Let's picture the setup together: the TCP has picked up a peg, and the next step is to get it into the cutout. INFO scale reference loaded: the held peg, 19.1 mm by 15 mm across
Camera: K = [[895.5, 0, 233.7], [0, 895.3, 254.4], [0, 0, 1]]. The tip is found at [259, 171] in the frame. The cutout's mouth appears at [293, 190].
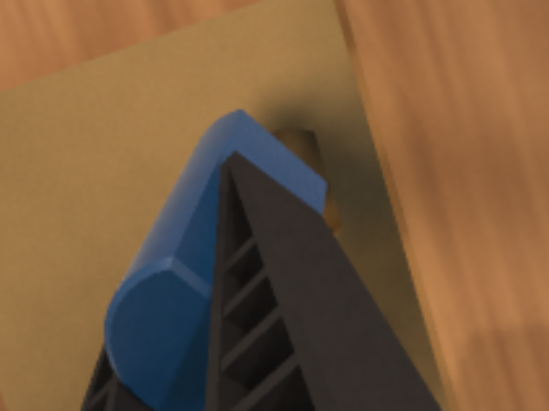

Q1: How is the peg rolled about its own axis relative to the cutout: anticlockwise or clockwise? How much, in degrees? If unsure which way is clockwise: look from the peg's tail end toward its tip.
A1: Anticlockwise, 29.9°

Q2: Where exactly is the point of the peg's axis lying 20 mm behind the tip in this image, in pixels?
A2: [240, 230]

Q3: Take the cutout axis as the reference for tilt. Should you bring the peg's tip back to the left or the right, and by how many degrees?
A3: The right, 4.3°

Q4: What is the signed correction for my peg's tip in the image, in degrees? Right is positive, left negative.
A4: 4.3°

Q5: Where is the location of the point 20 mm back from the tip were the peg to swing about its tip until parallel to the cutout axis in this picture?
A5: [227, 194]

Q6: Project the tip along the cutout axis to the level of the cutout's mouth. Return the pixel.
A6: [282, 155]

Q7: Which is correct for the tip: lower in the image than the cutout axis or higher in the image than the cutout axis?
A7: Higher

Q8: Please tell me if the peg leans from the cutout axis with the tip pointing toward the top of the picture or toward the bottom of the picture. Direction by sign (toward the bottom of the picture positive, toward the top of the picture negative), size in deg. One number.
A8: -12.6

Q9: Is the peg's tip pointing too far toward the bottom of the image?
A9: No

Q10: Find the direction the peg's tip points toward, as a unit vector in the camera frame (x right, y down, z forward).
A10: [0.14, -0.44, 0.89]

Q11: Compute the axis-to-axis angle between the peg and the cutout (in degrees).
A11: 13.4°
